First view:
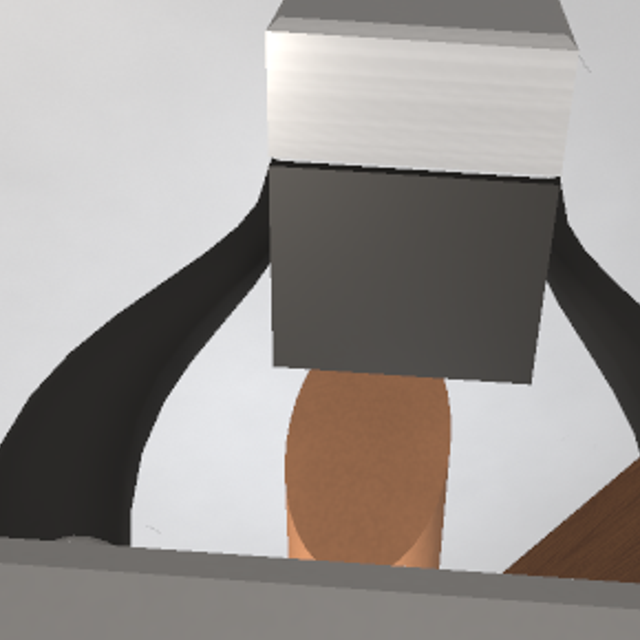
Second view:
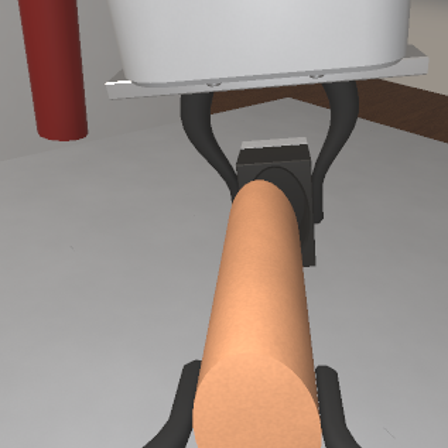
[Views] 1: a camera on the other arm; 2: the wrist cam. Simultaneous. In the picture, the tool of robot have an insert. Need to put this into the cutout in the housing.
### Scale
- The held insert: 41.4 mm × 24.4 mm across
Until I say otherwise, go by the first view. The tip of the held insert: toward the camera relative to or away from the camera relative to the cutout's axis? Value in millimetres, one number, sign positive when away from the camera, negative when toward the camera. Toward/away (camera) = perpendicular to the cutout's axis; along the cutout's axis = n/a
-5
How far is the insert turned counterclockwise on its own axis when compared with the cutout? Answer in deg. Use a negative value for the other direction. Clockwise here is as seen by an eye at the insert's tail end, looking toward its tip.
1
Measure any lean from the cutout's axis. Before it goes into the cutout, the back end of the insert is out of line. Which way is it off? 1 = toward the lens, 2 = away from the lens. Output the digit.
2
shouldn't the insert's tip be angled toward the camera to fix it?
no
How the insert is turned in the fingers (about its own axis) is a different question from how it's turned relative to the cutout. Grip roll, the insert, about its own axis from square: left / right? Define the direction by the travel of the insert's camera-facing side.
left
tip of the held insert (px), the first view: (370, 426)
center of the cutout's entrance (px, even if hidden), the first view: (410, 243)
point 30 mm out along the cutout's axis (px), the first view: (401, 399)
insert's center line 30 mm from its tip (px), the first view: (367, 549)
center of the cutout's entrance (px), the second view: (277, 218)
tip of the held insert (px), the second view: (264, 236)
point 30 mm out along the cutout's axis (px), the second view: (277, 248)
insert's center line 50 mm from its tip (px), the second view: (261, 320)
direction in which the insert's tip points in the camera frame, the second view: [-0.01, -0.50, 0.86]
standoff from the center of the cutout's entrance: 30 mm
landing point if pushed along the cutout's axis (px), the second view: (266, 207)
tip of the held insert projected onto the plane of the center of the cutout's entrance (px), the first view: (377, 266)
